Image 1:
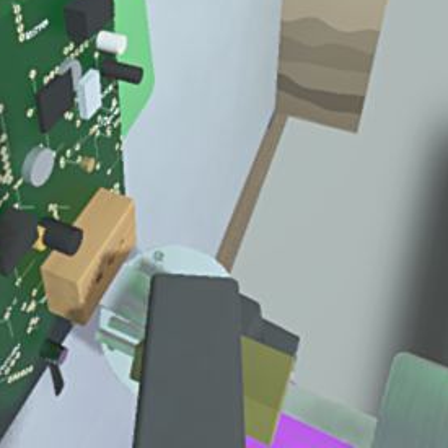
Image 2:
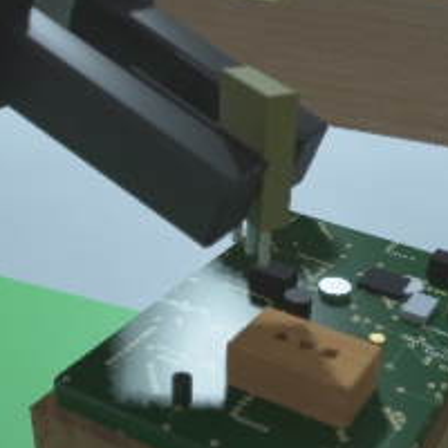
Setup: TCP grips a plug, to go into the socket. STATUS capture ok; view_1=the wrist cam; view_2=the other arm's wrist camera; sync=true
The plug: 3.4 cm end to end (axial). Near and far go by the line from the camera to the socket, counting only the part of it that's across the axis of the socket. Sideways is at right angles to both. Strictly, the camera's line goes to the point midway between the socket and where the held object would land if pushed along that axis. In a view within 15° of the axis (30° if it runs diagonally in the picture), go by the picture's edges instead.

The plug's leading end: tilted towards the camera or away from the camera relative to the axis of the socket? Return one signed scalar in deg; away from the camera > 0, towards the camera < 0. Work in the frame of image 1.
0
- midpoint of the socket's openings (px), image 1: [111, 260]
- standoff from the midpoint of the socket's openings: 10.0 mm
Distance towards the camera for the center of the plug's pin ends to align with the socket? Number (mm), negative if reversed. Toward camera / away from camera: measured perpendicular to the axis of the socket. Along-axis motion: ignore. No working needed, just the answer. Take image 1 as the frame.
-16.1
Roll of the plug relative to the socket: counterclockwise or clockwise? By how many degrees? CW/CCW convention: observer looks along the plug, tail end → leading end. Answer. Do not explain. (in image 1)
clockwise, 29°
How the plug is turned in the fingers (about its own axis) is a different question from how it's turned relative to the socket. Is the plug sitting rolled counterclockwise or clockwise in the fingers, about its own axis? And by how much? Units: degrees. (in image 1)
clockwise, 29°
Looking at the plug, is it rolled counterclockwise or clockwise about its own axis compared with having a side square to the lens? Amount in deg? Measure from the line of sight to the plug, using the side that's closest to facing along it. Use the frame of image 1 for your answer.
counterclockwise, 33°
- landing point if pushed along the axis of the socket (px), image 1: [65, 300]
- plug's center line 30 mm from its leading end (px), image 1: [263, 390]
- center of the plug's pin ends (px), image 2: [250, 252]
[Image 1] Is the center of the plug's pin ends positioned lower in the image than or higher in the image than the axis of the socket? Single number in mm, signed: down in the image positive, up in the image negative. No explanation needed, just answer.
10.8
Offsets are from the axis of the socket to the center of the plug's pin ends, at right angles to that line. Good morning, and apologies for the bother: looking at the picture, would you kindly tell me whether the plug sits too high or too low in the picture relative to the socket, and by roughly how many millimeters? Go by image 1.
Too low, by 10.8 mm
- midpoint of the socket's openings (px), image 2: [305, 344]
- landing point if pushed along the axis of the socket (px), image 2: [247, 296]
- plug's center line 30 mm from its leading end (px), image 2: [257, 101]
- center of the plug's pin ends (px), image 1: [110, 320]
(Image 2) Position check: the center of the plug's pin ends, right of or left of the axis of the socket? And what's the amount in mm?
left, 11.8 mm
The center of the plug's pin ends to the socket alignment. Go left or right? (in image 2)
right
